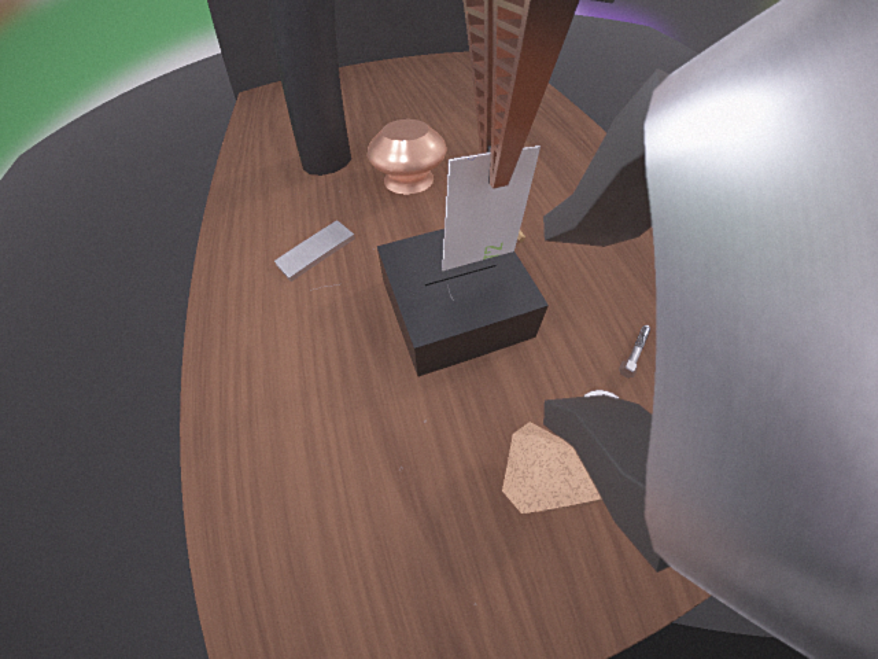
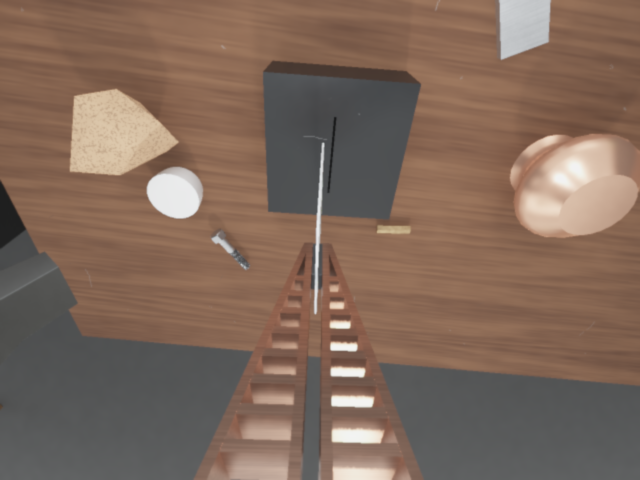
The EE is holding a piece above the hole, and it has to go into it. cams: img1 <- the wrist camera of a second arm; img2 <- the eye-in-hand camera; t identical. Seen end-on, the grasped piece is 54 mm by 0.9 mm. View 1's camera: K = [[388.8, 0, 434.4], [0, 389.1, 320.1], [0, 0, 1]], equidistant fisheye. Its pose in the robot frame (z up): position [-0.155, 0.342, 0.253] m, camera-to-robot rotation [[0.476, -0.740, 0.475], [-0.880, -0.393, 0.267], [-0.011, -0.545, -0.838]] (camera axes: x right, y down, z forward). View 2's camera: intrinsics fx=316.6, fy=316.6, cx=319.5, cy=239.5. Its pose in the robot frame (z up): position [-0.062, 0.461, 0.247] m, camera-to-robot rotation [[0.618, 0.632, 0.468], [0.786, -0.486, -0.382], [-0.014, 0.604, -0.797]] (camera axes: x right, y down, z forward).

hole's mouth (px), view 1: [461, 275]
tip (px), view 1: [479, 260]
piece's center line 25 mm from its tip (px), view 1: [483, 234]
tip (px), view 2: [321, 182]
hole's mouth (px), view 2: [331, 157]
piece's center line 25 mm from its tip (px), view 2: [320, 202]
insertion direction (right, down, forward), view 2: [0.01, -0.60, 0.80]
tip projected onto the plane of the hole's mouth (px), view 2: [322, 170]
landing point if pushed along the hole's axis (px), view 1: [477, 277]
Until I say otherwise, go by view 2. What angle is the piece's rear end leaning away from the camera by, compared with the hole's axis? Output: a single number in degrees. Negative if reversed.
2.0
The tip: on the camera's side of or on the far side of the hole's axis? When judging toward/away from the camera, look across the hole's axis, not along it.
far side
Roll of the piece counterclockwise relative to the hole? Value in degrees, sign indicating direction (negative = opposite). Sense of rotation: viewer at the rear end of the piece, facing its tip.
2.1
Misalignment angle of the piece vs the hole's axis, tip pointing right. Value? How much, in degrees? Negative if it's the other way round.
1.1
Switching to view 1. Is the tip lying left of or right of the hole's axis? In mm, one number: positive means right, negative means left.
11.3
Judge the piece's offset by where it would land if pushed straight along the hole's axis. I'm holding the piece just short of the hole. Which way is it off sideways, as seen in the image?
Right.
